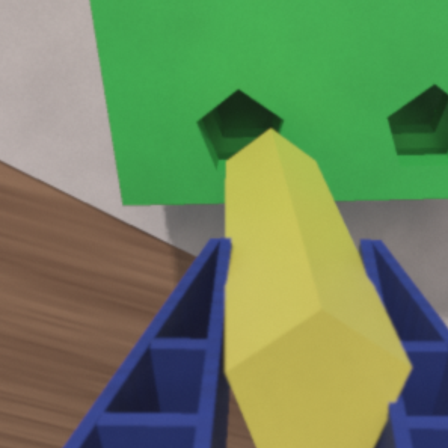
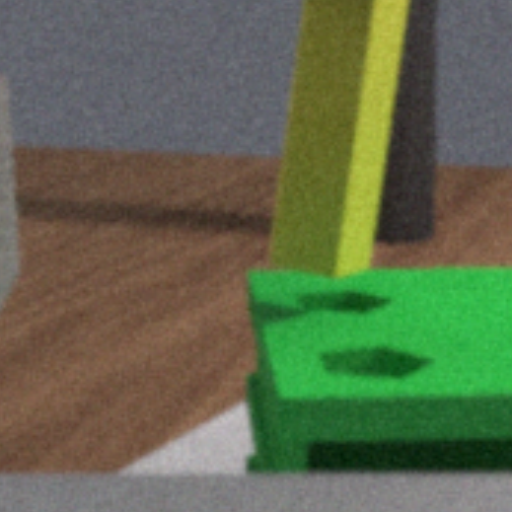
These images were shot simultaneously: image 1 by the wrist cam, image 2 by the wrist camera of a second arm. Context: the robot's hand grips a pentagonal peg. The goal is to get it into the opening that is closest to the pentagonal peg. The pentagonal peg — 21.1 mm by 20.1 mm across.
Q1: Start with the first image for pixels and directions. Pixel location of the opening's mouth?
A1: x=240, y=134

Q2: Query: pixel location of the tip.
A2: x=270, y=175

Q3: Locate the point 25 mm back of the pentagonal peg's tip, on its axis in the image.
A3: x=277, y=208

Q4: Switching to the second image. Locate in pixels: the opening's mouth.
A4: x=342, y=301

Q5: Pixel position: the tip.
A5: x=314, y=262

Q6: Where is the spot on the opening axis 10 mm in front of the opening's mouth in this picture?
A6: x=343, y=254

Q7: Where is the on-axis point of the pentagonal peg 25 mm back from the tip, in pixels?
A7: x=331, y=141

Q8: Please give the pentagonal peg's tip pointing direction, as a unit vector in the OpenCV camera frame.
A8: [-0.13, 0.98, 0.18]

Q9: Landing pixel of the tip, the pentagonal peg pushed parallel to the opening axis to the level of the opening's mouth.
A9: x=314, y=310

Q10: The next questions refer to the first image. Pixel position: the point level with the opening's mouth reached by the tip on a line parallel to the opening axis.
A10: x=271, y=160

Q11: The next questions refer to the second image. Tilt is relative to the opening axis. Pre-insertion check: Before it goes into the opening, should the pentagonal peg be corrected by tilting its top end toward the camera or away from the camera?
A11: Its top end should be tilted 3° away from the camera.

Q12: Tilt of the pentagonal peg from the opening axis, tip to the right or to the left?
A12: left

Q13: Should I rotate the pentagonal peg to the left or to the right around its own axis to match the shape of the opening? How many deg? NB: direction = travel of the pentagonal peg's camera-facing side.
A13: right, 2 degrees

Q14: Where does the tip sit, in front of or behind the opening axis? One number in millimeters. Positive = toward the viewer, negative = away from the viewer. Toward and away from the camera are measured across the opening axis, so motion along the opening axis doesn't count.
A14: 7.9

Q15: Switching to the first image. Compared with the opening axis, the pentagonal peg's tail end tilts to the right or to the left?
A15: right
